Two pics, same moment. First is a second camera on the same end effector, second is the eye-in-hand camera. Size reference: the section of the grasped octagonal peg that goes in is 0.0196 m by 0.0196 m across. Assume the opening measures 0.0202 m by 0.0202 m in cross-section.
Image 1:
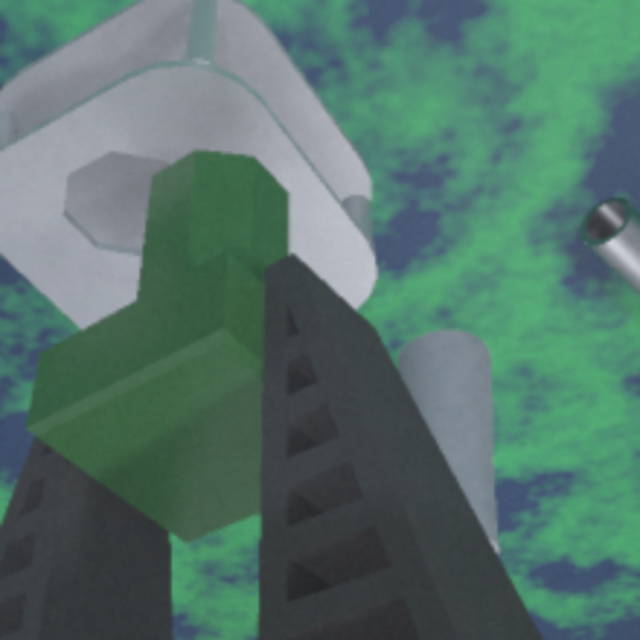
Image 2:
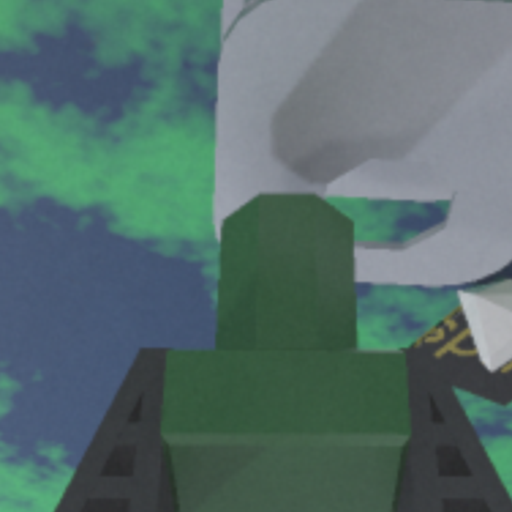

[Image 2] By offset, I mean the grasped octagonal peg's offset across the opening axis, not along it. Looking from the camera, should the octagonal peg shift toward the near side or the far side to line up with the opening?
Far side
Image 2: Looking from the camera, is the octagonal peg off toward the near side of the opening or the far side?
Near side
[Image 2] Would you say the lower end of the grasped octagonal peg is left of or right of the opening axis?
Left
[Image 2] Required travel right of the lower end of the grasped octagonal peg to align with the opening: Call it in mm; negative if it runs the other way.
16
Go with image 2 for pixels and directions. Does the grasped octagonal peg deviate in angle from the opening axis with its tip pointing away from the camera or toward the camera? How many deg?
Away, 0.1°
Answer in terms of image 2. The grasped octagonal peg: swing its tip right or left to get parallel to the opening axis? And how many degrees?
0.0°
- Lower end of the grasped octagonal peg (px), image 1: (217, 206)
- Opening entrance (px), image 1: (130, 206)
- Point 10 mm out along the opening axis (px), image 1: (124, 250)
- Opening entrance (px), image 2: (387, 207)
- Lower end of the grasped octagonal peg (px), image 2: (287, 238)
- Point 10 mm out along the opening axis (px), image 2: (390, 255)
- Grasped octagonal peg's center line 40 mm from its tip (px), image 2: (285, 469)
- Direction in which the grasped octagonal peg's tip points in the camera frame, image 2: [0.01, -0.83, 0.56]
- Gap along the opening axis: 9 mm
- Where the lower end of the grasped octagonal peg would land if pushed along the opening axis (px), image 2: (287, 196)
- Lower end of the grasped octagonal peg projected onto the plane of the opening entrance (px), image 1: (219, 167)
